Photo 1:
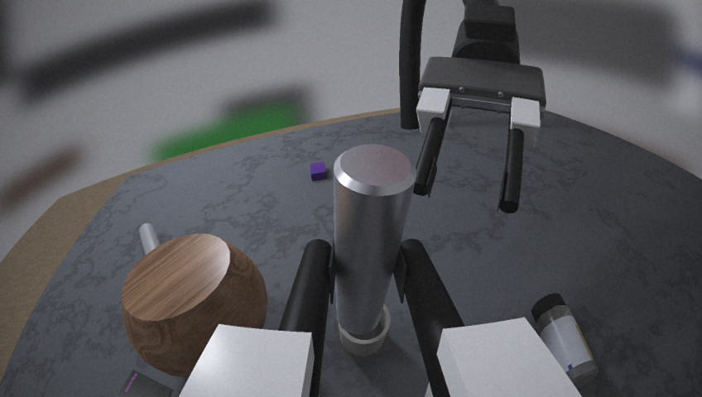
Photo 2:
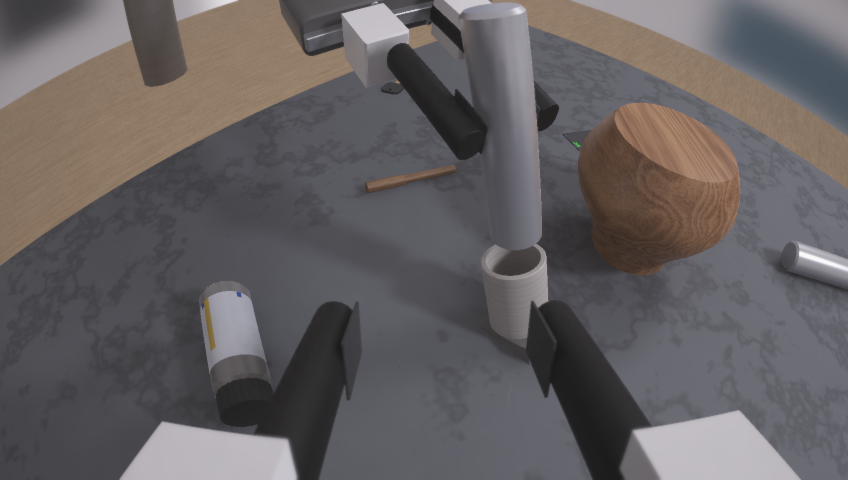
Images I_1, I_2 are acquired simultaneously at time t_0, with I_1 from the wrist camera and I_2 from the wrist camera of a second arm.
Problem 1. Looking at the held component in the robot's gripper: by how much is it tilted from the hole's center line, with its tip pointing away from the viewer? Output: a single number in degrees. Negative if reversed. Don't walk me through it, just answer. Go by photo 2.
5
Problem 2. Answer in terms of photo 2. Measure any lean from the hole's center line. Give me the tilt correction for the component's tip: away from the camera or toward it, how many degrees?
Toward the camera, 5°
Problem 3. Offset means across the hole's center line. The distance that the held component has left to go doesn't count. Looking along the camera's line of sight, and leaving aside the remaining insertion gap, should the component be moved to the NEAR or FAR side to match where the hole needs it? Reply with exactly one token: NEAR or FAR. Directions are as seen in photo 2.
NEAR
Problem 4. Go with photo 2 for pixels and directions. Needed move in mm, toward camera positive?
3.6 mm
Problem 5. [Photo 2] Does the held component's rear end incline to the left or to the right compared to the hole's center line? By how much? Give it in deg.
1 deg right
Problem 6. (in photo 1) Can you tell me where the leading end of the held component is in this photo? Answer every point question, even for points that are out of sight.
(358, 316)
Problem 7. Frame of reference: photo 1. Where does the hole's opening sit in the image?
(364, 319)
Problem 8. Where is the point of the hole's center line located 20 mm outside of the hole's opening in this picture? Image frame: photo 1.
(366, 308)
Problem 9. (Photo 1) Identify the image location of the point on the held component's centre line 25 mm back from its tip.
(360, 297)
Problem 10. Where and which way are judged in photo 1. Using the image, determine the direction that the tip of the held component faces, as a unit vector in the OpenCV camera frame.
[-0.03, 0.74, 0.68]
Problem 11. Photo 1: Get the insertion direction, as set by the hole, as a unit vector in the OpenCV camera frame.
[0.00, 0.67, 0.74]
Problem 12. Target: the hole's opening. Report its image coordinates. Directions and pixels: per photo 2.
(513, 258)
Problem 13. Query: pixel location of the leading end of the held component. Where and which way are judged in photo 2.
(516, 236)
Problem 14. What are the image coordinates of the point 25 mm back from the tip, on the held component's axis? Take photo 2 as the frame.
(513, 194)
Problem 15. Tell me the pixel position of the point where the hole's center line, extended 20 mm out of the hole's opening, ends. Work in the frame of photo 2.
(509, 225)
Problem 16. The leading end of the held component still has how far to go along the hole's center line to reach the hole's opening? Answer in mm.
10.8 mm
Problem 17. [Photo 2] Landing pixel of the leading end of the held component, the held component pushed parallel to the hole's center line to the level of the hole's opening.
(518, 253)
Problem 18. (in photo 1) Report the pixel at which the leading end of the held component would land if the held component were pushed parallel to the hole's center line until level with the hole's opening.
(357, 321)
